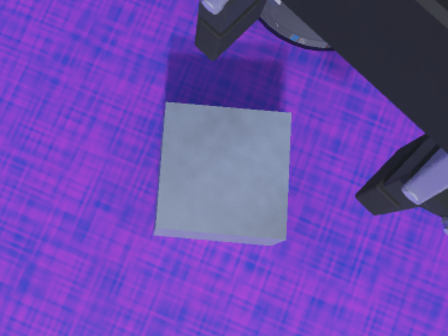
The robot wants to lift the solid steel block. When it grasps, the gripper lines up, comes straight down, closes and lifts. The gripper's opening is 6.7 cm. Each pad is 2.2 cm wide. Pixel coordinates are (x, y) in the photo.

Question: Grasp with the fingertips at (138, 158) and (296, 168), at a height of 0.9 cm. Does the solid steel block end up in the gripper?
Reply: Yes
